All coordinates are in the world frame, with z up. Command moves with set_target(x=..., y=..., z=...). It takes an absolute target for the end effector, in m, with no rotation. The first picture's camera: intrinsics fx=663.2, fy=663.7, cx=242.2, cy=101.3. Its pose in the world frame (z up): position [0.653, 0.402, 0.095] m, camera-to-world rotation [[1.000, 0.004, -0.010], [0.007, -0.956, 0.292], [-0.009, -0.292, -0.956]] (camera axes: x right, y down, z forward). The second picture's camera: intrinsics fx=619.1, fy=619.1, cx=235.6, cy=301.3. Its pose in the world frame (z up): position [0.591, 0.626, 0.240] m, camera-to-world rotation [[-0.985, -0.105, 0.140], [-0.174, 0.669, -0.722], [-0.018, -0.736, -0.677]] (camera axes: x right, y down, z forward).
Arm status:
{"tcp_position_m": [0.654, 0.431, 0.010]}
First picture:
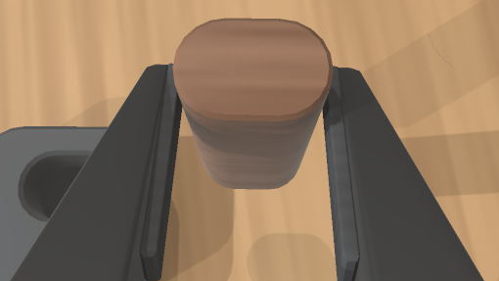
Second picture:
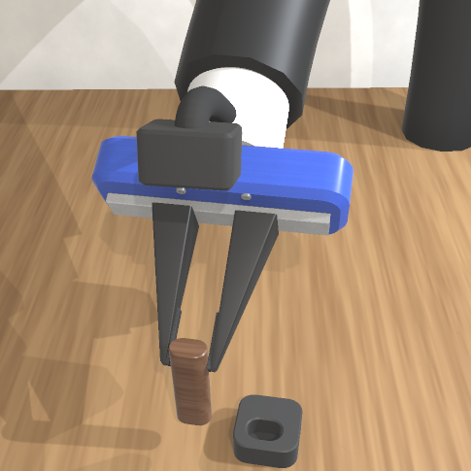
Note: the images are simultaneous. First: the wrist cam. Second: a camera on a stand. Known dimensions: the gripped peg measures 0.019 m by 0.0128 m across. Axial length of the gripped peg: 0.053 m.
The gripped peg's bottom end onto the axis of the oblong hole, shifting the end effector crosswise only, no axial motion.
set_target(x=0.616, y=0.427, z=0.010)
